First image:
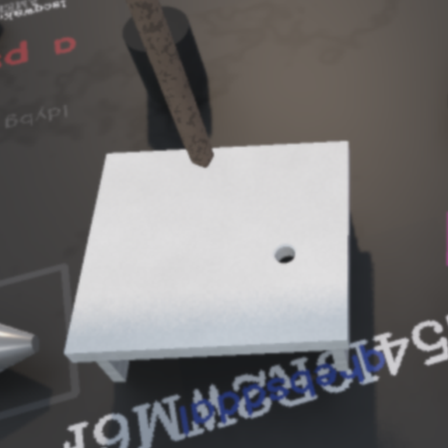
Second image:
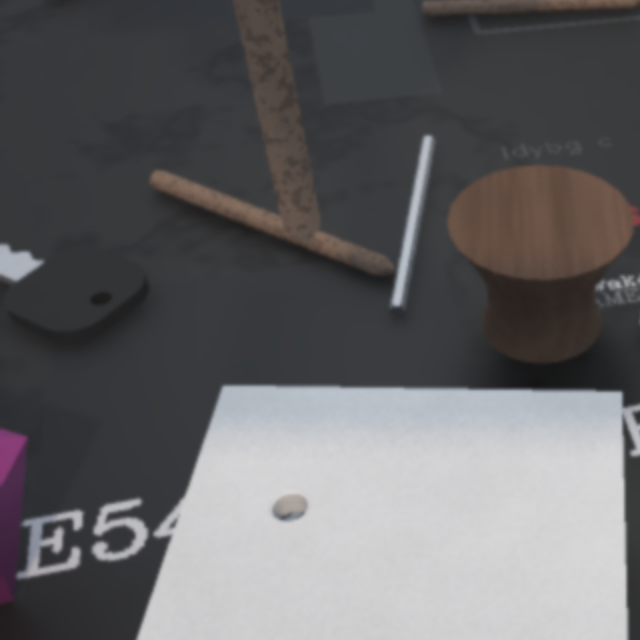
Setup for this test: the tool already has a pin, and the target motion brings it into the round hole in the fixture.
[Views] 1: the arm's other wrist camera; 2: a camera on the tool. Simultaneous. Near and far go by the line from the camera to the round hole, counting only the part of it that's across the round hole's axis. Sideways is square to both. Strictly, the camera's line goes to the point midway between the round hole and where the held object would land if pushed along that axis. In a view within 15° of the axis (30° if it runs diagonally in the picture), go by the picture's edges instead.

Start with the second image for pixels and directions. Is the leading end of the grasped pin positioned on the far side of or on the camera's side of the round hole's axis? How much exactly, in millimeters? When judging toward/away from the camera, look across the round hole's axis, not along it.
4.9 mm to the far side
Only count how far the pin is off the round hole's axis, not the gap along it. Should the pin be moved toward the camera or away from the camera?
toward the camera
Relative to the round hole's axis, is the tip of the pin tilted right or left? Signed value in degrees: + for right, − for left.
0
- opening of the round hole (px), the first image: (284,254)
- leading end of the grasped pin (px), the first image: (205,166)
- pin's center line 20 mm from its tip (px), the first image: (174,85)
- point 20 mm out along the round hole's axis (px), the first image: (269,204)
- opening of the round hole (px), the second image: (289,505)
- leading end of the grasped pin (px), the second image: (305,241)
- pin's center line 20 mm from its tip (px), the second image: (277,105)
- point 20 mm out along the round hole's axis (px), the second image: (265,412)
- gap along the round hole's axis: 43.2 mm
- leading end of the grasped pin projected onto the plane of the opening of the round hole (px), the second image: (349,464)
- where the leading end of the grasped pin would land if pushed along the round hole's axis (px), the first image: (252,283)
